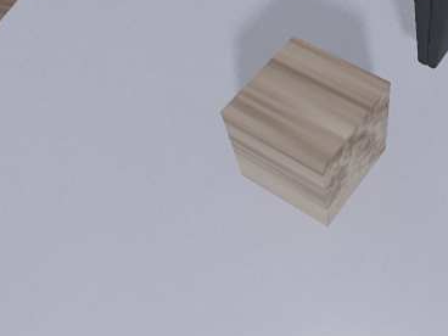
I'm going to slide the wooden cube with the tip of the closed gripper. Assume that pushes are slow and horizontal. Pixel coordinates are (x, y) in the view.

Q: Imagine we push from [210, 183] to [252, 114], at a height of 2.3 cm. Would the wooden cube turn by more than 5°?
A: Yes.
